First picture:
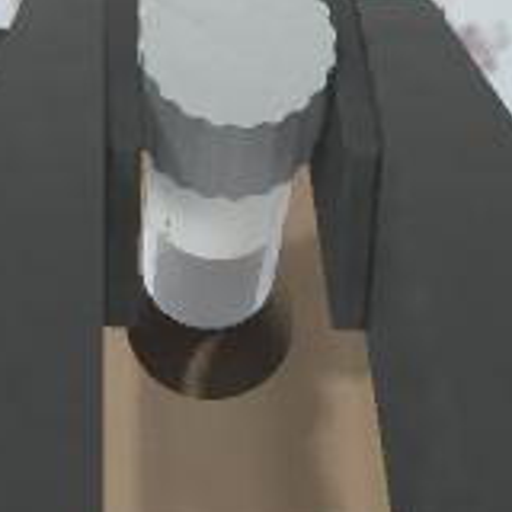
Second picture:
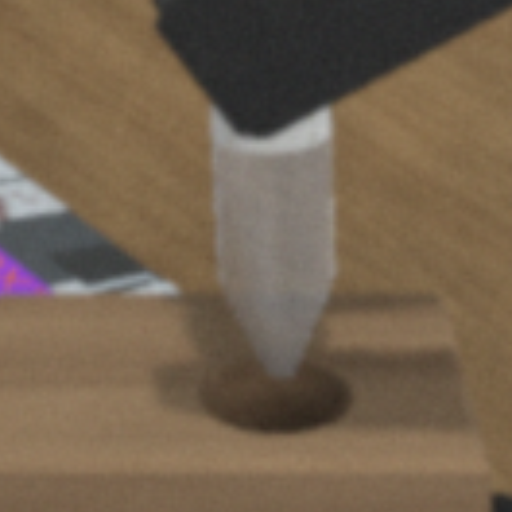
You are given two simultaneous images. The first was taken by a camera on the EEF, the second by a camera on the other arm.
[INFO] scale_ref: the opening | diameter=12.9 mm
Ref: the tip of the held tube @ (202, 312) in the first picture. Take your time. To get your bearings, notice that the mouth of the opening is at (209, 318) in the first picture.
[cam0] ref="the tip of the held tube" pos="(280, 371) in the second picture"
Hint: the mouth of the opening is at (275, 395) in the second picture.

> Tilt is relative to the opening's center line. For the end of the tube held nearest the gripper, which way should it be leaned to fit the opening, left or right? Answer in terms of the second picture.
right

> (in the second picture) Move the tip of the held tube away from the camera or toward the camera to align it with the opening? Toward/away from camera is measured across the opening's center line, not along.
Away

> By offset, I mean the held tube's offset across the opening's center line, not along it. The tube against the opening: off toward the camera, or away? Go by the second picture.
toward the camera

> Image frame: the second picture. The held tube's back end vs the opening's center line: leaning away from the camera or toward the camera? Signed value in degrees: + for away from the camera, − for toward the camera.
1

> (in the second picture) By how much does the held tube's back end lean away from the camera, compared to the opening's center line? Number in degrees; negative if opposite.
1
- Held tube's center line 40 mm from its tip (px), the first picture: (234, 60)
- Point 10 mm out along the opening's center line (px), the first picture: (215, 271)
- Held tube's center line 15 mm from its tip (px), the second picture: (274, 200)
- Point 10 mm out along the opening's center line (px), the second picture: (276, 284)
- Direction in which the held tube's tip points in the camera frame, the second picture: [0.04, 0.98, 0.19]
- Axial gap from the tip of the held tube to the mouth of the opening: 2.5 mm
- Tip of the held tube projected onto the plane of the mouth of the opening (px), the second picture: (280, 399)
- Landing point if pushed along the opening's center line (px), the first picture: (201, 323)

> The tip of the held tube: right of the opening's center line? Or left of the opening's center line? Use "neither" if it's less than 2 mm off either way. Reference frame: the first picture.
neither

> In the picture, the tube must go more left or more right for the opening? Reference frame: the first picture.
More right
